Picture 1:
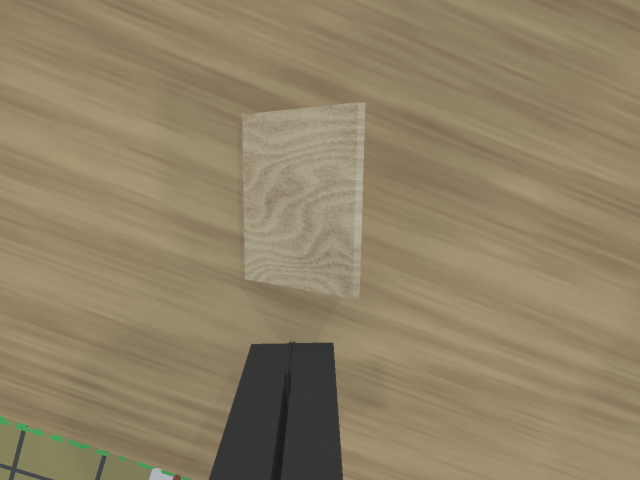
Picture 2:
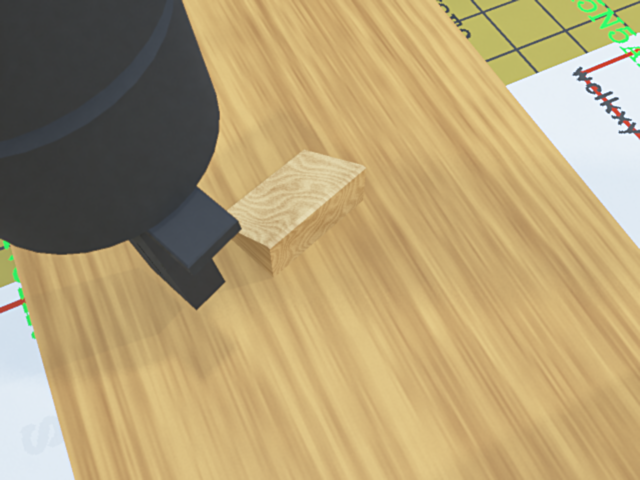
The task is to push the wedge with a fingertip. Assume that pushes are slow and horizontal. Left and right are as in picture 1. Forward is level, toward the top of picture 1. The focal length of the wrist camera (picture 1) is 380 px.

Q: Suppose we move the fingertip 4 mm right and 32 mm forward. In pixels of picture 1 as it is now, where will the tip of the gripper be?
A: (304, 269)

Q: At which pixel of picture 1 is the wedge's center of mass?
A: (313, 201)

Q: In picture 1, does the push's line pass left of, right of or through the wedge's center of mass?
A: Through it

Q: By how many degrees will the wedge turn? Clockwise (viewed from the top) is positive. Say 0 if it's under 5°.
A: 0

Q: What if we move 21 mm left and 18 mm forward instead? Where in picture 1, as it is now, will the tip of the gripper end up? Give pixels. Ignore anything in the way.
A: (229, 311)

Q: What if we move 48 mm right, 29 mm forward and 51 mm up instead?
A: (522, 347)

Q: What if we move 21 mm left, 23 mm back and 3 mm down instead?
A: (234, 420)
